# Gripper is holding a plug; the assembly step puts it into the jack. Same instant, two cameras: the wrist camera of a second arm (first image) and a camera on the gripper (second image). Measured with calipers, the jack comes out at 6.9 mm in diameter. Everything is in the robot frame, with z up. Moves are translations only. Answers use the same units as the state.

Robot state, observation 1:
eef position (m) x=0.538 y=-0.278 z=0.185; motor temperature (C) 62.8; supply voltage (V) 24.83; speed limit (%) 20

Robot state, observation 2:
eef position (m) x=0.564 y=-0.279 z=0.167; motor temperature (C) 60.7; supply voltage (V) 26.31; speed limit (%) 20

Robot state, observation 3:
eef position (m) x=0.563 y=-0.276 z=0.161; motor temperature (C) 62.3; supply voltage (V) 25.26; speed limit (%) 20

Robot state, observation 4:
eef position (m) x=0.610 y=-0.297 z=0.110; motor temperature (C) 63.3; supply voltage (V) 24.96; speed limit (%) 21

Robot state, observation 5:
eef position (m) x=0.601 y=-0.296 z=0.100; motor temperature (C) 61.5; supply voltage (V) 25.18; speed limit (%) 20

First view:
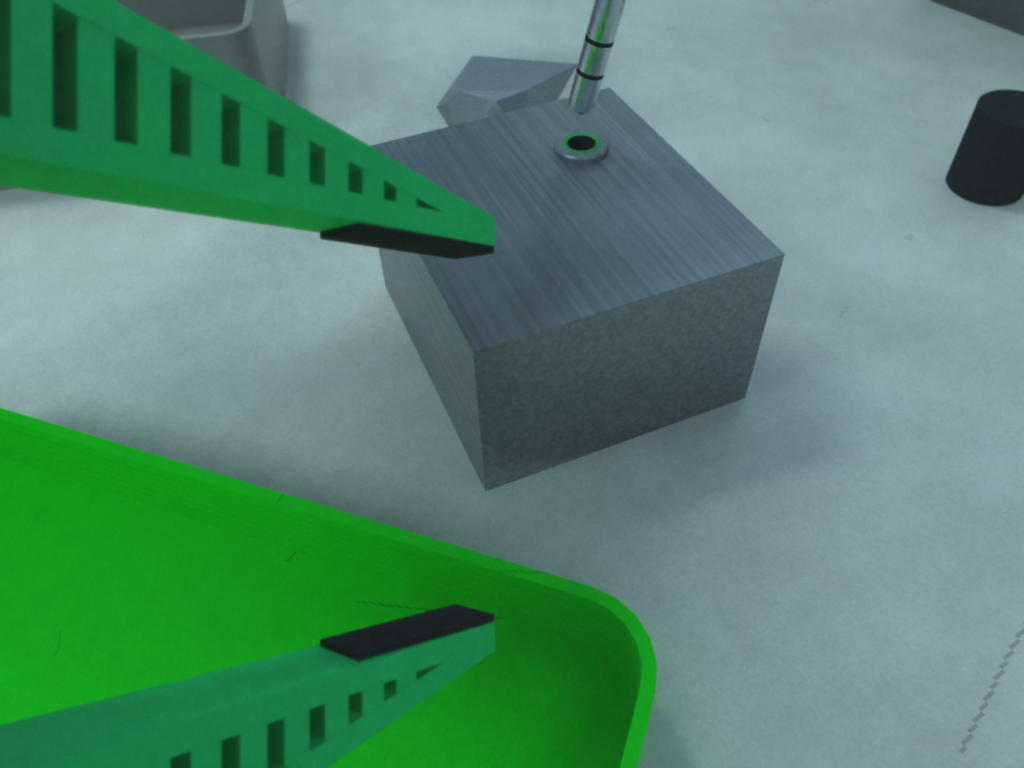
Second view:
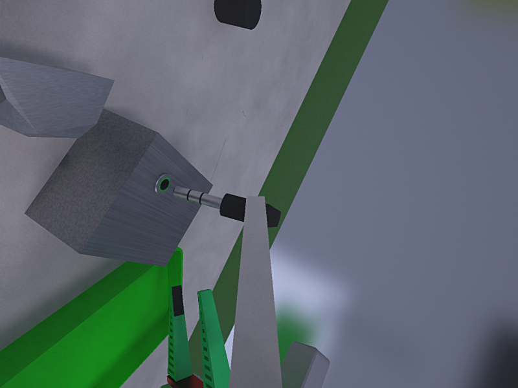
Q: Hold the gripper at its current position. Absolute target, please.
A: x=0.601 y=-0.296 z=0.100
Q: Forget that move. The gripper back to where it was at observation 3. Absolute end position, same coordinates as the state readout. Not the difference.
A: x=0.563 y=-0.276 z=0.161
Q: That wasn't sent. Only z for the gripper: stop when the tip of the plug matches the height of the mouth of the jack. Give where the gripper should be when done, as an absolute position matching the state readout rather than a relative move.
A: x=0.601 y=-0.296 z=0.091
